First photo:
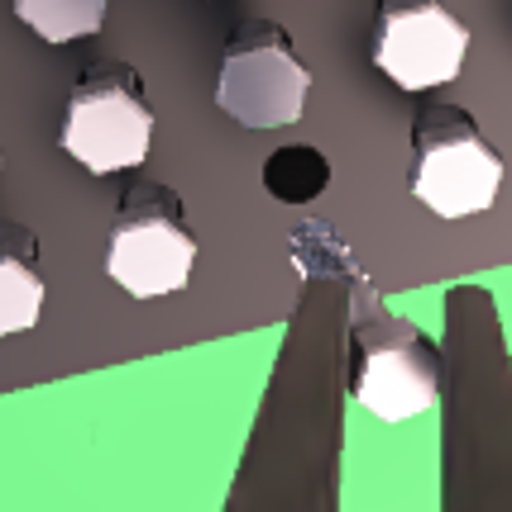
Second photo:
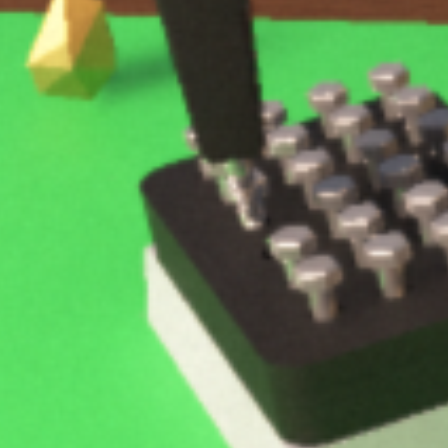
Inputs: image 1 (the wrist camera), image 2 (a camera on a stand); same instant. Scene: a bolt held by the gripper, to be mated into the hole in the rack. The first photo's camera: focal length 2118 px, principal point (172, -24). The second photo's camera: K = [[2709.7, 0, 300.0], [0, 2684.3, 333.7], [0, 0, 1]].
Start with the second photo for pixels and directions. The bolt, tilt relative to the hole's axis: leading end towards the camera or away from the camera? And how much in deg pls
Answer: Away, 14°
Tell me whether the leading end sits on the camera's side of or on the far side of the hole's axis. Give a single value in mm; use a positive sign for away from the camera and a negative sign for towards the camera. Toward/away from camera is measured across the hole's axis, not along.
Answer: -0.6
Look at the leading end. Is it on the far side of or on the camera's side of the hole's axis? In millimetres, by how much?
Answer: Camera's side, 0.6 mm
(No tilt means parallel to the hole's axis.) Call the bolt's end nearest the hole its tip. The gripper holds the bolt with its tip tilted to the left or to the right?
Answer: The tip is tilted to the right.
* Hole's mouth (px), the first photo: (296, 173)
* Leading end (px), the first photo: (311, 238)
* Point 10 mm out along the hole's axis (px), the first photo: (303, 231)
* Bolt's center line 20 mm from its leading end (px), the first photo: (400, 377)
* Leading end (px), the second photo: (255, 218)
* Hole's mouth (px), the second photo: (277, 251)
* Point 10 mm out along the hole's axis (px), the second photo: (265, 195)
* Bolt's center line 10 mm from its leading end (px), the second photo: (240, 170)
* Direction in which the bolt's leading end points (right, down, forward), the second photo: [0.21, 0.71, 0.67]
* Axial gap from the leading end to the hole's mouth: 6.8 mm
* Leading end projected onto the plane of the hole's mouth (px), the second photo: (263, 256)
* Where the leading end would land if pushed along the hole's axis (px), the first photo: (305, 199)
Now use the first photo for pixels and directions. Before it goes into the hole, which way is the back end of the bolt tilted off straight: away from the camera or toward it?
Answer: The back end is tilted 4° away from the camera.
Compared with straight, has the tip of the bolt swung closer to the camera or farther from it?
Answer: closer
